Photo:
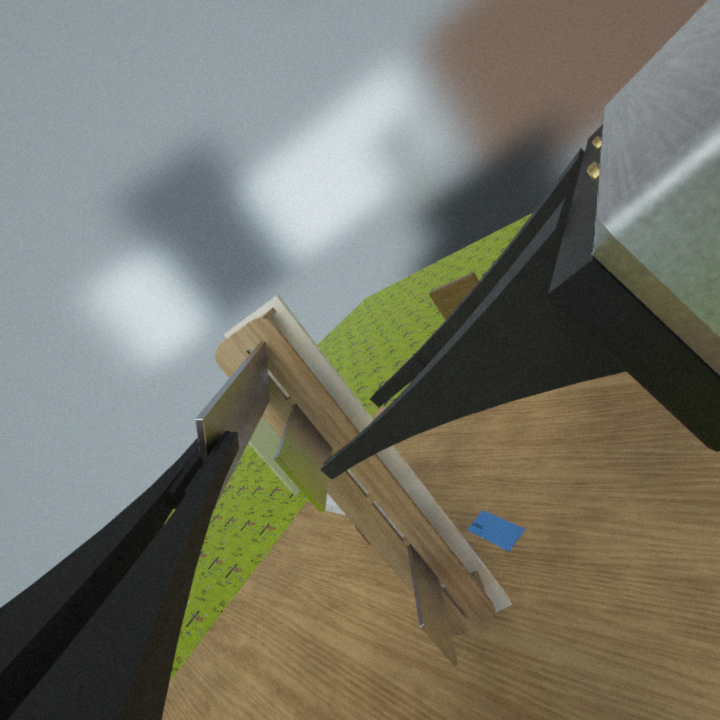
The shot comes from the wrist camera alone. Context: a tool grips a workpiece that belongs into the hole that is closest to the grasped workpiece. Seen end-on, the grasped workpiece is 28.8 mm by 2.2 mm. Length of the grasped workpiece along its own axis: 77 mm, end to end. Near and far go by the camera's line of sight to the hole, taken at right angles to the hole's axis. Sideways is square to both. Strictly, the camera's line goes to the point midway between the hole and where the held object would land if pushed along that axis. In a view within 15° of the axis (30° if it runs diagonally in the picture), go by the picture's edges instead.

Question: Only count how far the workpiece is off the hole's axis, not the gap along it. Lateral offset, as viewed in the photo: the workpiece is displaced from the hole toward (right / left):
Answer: Left

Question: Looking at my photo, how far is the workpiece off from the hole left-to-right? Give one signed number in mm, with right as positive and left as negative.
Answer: -2.1 mm

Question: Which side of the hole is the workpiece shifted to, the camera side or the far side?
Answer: The camera side, 0.8 mm.

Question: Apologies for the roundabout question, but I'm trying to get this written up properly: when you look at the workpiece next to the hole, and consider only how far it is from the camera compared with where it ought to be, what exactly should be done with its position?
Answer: Move it farther from the camera

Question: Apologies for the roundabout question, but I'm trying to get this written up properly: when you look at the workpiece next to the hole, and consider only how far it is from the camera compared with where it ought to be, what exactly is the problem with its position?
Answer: It's too close to the camera

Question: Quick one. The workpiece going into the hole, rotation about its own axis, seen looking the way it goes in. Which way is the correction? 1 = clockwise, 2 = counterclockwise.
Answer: 2

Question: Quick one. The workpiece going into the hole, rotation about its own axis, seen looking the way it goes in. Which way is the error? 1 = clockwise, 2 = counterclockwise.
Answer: 1
